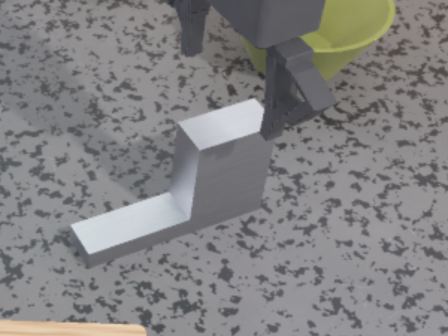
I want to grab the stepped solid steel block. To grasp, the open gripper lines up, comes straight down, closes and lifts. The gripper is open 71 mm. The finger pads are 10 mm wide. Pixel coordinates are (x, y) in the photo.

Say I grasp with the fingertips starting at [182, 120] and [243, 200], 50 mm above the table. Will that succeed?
Yes
